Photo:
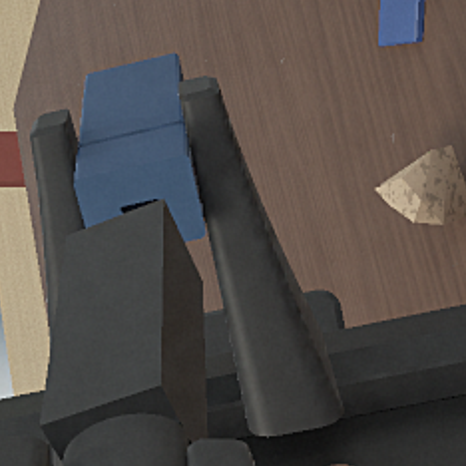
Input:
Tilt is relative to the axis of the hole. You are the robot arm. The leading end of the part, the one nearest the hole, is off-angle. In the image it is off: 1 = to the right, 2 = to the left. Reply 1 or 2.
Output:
1
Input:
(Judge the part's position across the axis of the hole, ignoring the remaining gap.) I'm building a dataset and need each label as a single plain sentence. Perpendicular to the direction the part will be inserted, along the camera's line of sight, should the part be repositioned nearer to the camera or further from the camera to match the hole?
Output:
It should be repositioned further from the camera.
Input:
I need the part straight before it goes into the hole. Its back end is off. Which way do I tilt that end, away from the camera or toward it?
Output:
Toward the camera.
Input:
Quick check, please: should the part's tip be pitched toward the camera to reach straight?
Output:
No
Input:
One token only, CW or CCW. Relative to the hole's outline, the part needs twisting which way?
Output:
CW
